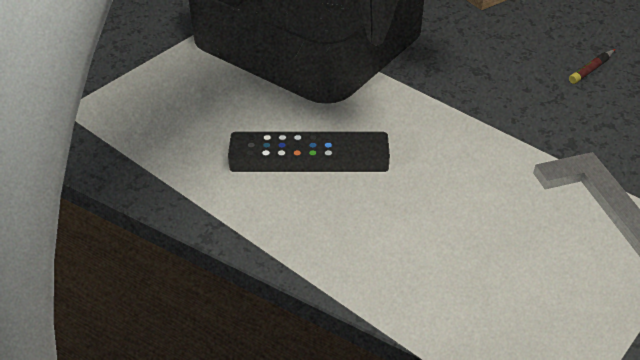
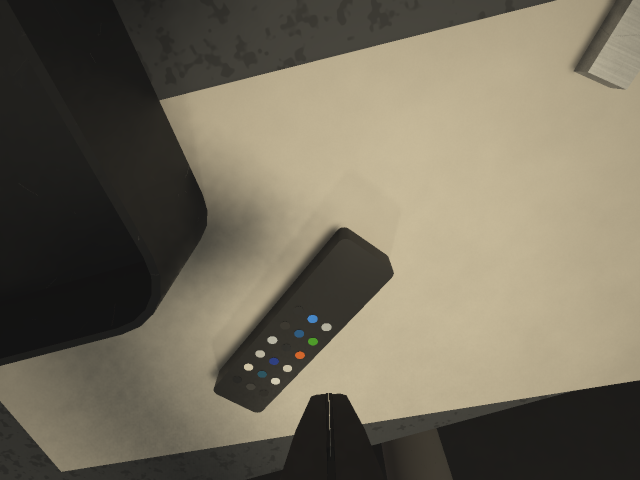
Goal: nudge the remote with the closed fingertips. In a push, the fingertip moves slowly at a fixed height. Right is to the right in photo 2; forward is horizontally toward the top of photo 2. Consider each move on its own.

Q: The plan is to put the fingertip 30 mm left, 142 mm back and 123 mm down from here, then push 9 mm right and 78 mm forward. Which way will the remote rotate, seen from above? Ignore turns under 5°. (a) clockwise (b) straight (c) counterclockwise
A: a

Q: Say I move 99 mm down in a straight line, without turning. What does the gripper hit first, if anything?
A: Nothing

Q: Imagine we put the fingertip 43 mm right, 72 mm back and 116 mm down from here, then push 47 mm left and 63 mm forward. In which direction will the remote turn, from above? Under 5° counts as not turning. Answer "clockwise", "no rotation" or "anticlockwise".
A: anticlockwise
